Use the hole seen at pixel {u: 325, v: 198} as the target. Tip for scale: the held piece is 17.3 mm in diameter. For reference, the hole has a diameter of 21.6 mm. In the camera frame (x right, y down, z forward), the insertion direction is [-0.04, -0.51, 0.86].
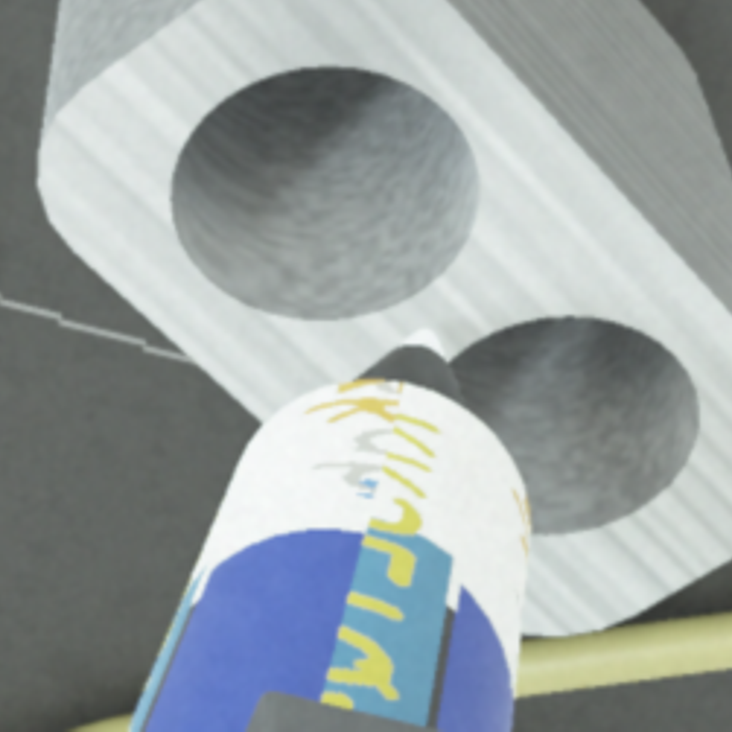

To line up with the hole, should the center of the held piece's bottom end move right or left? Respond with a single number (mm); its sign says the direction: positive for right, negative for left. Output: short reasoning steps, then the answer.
Leading end at (424, 341), hole at (325, 198)
Gap along the axis ≈ 4.2 mm
Pushed straight in, it lands at (419, 304)
Its miss has a component of 83.4 px right
Scale that way ≈ 14.17 px/mm
Offset = 83.4 / 14.17 = 5.9 mm
=> -5.9
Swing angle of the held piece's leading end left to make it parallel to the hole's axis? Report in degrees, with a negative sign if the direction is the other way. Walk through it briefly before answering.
Leading end at (424, 341)
30 mm back along its center line: (374, 538)
If it were straight, that would be at (467, 670)
The difference has a component of 78.8 px left
At about 17.55 px/mm, that's 78.8 / 17.55 = 4.5 mm
Its back end leans asin(4.5 / 30) = 9° that way, so its leading end points right
=> 9
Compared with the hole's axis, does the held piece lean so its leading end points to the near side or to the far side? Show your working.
Leading end at (424, 341)
30 mm back along its center line: (374, 538)
If it were straight, that would be at (467, 670)
The difference has a component of 116.9 px to the near side
At about 12.64 px/mm, that's 116.9 / 12.64 = 9.2 mm
Its back end leans asin(9.2 / 30) = 18° that way, so its leading end points to the far side
=> Far side
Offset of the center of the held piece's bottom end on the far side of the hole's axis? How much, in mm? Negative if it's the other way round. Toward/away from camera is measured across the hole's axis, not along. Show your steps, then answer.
Leading end at (424, 341), hole at (325, 198)
Gap along the axis ≈ 4.2 mm
Pushed straight in, it lands at (419, 304)
Its miss has a component of 114.7 px to the far side
Scale that way ≈ 11.43 px/mm
Offset = 114.7 / 11.43 = 10.0 mm
=> 10.0
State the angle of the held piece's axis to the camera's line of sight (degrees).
22
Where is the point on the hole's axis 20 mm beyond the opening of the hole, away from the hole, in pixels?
(338, 386)
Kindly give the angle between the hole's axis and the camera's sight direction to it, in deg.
35
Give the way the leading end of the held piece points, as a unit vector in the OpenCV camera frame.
[0.14, -0.23, 0.96]
